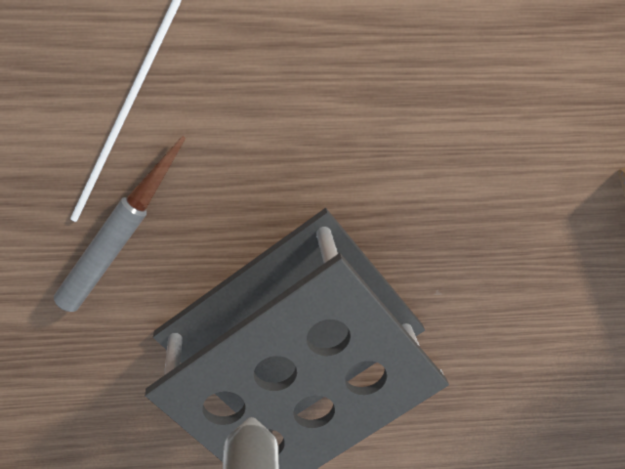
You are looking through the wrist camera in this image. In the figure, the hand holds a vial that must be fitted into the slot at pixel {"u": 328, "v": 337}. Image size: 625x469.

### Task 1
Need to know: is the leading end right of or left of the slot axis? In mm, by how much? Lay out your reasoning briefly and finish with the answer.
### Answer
Leading end at [251, 423], slot at [328, 337]
Gap along the axis ≈ 35.2 mm
Pushed straight in, it lands at [246, 344]
Its miss has a component of 81.9 px left
Scale that way ≈ 3.23 px/mm
Offset = 81.9 / 3.23 = 25.4 mm
=> 25.4 mm left

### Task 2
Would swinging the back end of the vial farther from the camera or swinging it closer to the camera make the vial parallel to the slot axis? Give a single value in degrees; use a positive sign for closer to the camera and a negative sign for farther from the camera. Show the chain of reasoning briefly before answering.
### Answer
Leading end at [251, 423]
10 mm back along its center line: [251, 444]
If it were straight, that would be at [252, 450]
The difference has a component of 5.8 px closer to the camera
At about 2.99 px/mm, that's 5.8 / 2.99 = 1.9 mm
Its back end leans asin(1.9 / 10) = 11° that way, so its leading end points farther from the camera
=> -11

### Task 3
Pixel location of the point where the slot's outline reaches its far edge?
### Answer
[330, 355]

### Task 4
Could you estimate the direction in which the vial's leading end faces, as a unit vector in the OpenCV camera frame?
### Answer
[-0.07, -0.28, 0.96]

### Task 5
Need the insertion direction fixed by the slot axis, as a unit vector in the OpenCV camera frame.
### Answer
[-0.11, -0.46, 0.88]

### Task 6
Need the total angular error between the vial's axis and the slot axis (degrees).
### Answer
11
